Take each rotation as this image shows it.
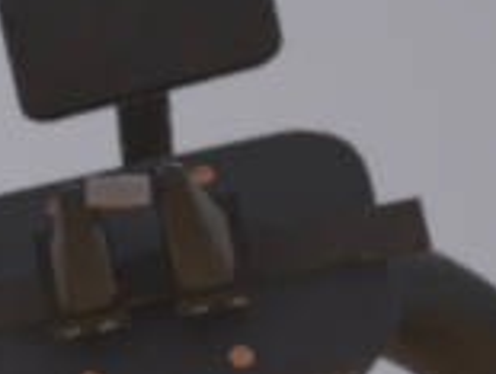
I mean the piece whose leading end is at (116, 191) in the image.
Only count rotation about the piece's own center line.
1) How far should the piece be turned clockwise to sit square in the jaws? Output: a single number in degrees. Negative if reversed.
-10.8

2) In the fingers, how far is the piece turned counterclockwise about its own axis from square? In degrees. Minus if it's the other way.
-10.8
